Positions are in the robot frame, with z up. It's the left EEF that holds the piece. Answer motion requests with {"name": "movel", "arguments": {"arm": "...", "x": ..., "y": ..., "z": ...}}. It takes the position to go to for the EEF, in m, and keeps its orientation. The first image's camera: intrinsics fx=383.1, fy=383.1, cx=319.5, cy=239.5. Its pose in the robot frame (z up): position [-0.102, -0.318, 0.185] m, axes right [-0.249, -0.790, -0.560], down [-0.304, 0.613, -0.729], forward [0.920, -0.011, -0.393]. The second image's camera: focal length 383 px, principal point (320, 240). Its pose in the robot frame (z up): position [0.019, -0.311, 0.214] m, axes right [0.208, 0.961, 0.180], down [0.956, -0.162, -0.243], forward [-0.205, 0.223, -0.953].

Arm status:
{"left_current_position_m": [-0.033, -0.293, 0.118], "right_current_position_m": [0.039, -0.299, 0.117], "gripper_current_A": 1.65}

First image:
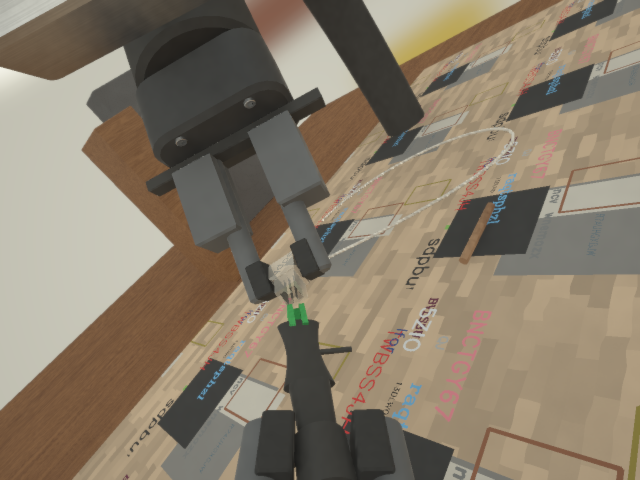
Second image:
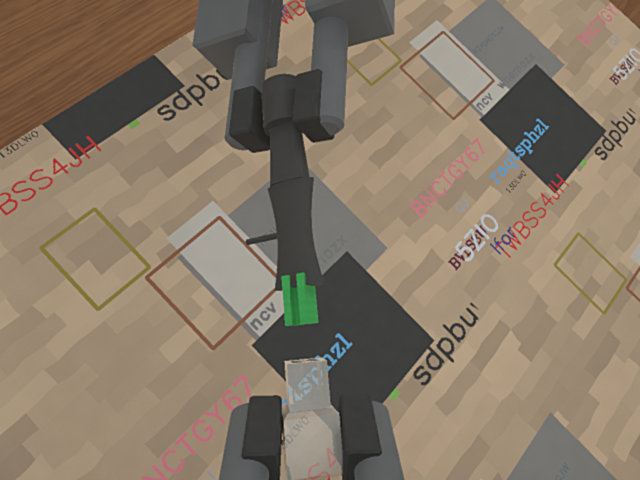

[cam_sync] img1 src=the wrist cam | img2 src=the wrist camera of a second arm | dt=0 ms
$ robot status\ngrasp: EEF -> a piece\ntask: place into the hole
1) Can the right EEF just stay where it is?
{"name": "movel", "arguments": {"arm": "right", "x": 0.039, "y": -0.299, "z": 0.117}}
